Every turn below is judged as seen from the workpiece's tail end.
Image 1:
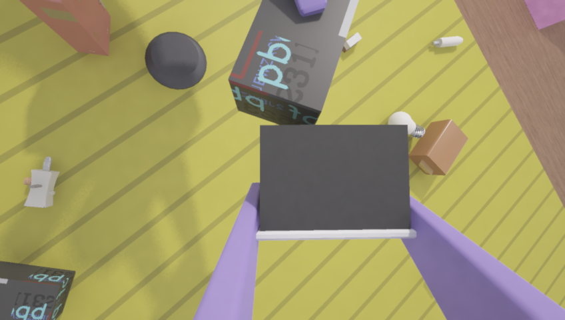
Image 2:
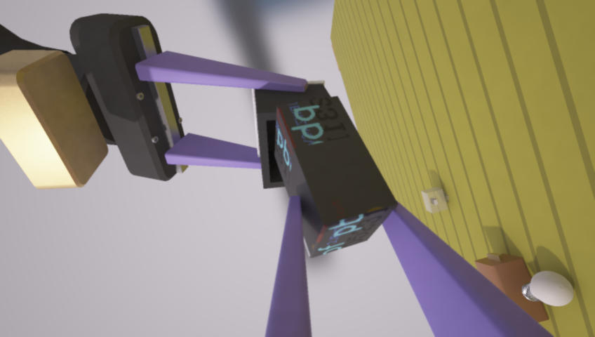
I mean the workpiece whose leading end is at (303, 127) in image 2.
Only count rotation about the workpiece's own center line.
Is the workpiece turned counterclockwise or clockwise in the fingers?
Clockwise

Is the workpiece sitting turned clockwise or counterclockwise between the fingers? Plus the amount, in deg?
6 degrees clockwise

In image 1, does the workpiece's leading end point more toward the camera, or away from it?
Toward
